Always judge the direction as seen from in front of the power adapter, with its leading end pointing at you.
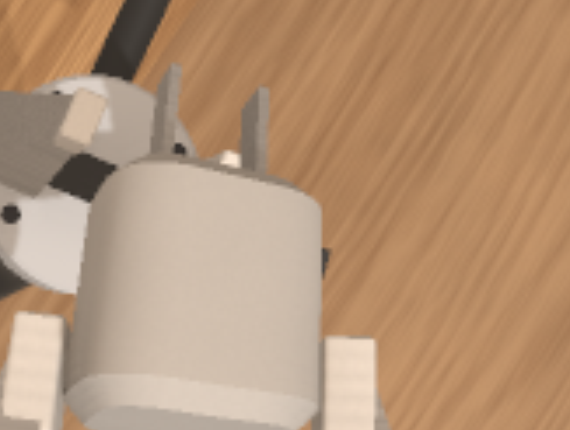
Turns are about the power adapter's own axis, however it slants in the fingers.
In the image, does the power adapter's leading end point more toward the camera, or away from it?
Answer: away
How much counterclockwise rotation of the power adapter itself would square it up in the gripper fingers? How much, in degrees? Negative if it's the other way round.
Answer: -18
